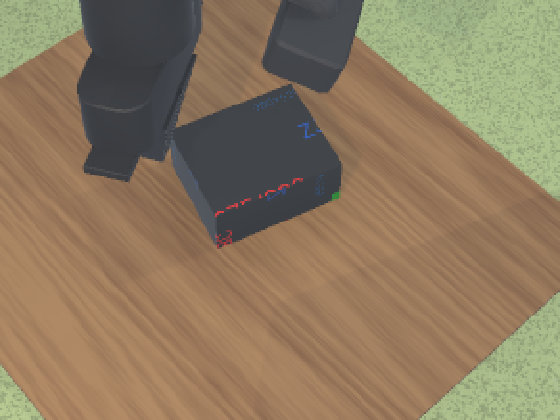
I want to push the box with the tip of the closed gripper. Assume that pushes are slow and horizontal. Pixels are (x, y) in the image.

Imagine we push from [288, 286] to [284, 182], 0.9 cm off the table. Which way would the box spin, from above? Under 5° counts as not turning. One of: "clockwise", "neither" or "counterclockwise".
counterclockwise
